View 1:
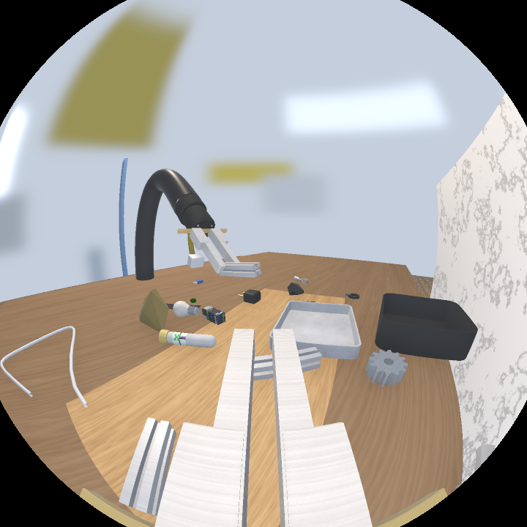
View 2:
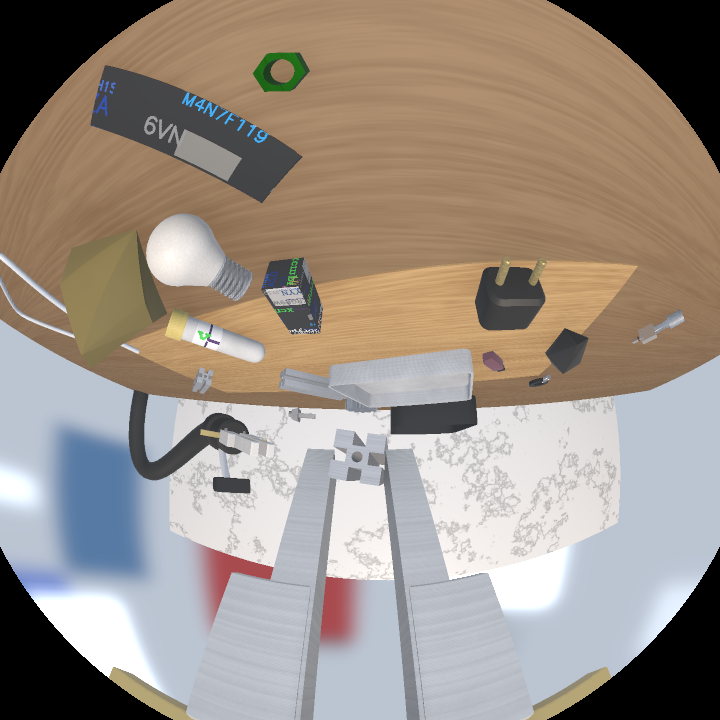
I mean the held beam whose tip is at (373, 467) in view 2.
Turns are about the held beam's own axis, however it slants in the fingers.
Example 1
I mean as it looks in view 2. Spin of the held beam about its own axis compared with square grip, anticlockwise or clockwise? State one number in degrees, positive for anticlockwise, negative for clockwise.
-9

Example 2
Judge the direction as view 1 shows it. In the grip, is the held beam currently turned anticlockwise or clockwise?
Anticlockwise

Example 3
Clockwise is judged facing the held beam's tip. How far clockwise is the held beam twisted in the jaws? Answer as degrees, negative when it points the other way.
-9
